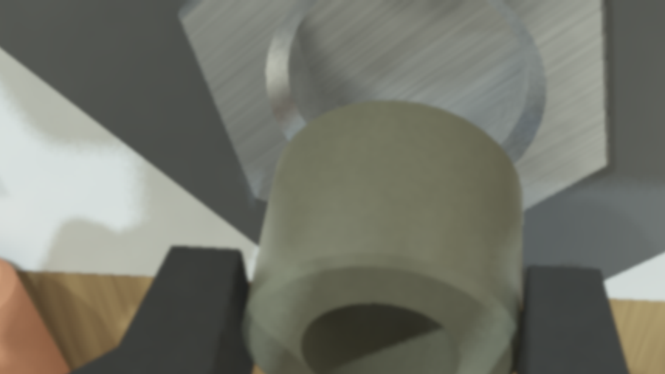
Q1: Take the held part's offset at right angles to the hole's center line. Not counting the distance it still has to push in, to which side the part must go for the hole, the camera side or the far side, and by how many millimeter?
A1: To the far side, 1.1 mm.
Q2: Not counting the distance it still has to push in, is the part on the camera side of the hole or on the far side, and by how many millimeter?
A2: On the camera side, 1.1 mm.
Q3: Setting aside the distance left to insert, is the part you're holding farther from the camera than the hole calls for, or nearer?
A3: Nearer
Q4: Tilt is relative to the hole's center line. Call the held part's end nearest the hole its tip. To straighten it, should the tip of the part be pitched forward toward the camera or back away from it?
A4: The tip should be pitched back away from the camera.
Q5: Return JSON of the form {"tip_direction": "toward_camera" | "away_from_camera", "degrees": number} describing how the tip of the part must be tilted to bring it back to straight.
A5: {"tip_direction": "away_from_camera", "degrees": 2}
